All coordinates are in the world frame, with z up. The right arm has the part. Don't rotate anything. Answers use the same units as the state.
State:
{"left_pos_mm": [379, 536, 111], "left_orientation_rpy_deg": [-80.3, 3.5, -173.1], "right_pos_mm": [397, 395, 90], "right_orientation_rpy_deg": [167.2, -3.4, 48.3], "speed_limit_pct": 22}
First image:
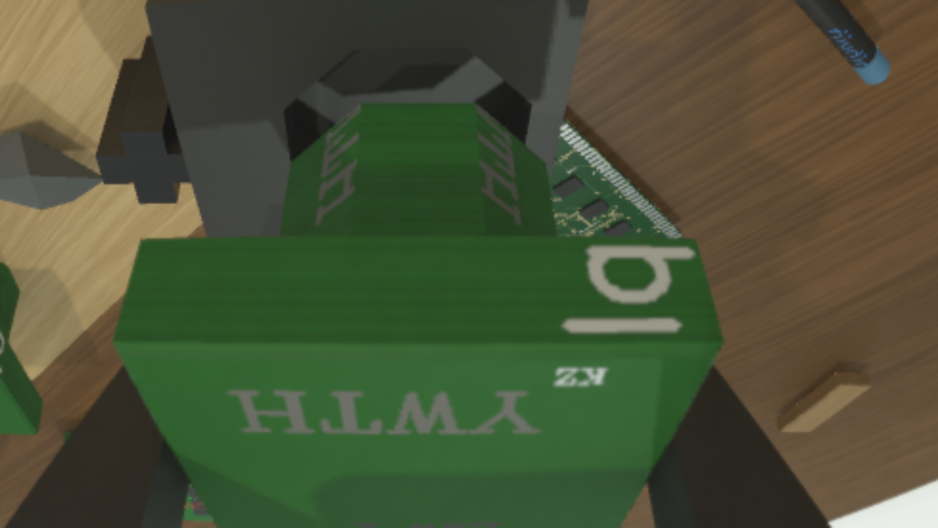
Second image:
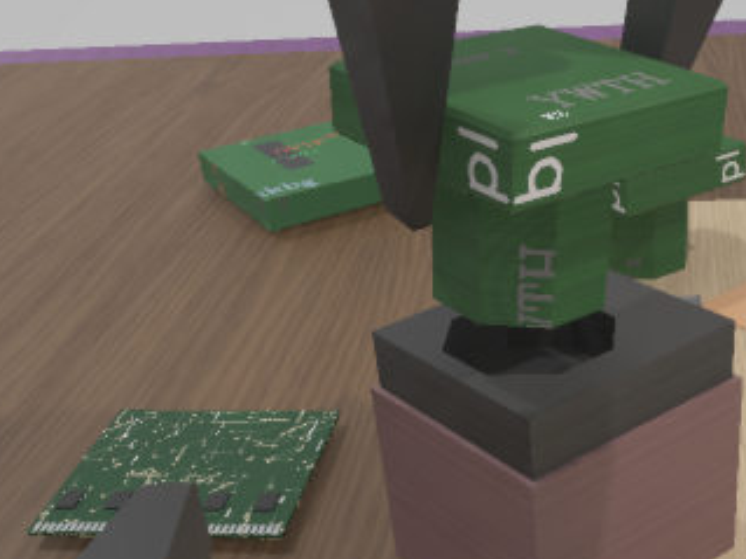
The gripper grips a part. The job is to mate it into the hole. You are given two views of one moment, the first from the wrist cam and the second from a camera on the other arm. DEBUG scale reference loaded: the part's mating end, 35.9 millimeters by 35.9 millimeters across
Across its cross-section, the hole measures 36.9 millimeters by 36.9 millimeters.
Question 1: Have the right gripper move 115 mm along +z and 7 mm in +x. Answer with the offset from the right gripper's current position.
[7, 0, 115]
